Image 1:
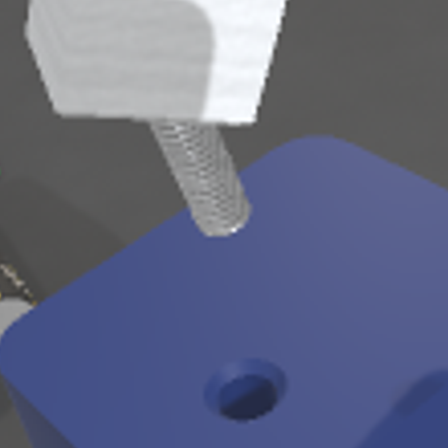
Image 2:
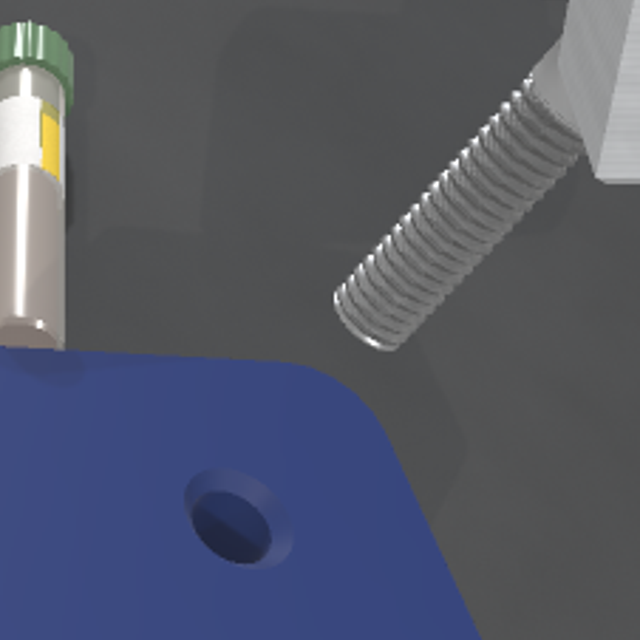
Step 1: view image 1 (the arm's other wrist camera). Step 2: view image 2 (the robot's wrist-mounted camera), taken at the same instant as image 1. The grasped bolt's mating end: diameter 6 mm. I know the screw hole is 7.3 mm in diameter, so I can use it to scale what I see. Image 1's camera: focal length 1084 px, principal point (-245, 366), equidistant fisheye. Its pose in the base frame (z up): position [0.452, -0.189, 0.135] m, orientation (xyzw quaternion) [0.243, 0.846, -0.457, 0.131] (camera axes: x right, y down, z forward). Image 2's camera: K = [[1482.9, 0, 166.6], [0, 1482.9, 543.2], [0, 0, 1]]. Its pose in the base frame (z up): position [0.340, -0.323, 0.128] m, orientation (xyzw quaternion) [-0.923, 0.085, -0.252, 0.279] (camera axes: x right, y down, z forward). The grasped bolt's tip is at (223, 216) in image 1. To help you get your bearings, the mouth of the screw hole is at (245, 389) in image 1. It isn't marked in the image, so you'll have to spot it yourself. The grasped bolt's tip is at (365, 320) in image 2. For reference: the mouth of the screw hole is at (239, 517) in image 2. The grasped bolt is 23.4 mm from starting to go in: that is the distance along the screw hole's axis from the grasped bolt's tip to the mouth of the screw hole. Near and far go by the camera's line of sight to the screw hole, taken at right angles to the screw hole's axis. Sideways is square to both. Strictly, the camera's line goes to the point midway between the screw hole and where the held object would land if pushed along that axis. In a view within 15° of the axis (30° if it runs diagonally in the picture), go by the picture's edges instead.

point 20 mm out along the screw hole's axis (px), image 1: (213, 252)
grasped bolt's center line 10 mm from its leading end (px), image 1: (192, 144)
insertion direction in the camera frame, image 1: [0.44, 0.71, 0.55]
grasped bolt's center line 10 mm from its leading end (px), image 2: (461, 216)
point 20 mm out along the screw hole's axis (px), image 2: (366, 357)
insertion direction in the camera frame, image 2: [-0.42, 0.56, 0.72]
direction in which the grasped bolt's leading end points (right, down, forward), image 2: [-0.54, 0.58, 0.60]
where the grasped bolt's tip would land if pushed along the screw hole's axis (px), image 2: (215, 515)
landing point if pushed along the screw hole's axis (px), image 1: (260, 380)
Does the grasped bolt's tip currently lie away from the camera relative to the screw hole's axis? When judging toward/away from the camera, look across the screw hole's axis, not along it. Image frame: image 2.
no
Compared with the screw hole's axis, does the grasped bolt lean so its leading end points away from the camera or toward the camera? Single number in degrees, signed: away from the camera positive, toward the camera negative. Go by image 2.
-9
